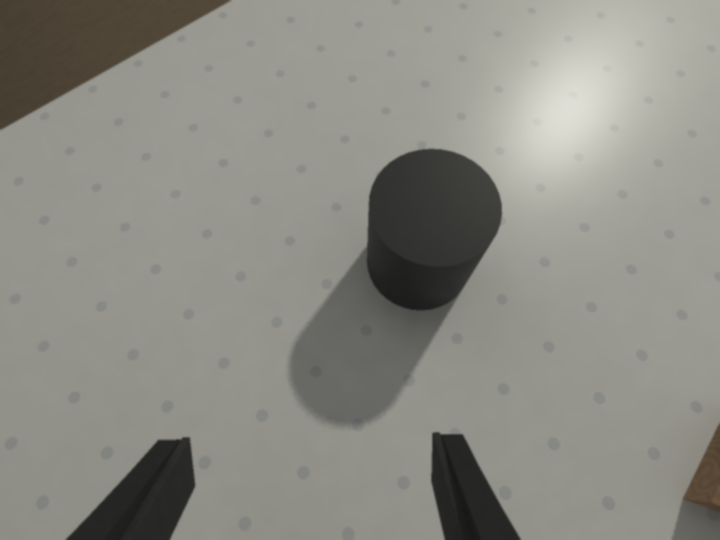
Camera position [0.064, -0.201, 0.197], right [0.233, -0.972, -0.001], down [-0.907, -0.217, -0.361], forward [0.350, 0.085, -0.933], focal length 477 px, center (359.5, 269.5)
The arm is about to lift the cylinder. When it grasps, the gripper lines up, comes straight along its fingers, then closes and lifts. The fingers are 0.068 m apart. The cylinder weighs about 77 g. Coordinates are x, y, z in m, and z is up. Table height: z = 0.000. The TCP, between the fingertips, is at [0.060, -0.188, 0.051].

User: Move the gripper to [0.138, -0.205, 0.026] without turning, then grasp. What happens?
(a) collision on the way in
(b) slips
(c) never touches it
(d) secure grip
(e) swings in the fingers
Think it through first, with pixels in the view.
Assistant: Open fingertips: [328, 261] and [503, 258]
Their height above the table: 0.026 m
Way in: clear.
The fingers overlap it by 0.028 m from their tips.
Width at the pads: 0.044 m
Once gripped, the pads press on it about 10° from head-on.
Weight: about 77 g
Center of mass: [425, 236]
The pads can hold that.
Answer: d

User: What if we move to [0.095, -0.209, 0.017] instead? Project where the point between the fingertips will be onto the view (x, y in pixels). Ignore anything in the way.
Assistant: [402, 374]

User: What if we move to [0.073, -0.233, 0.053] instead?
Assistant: [479, 448]

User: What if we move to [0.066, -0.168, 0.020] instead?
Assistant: [273, 425]
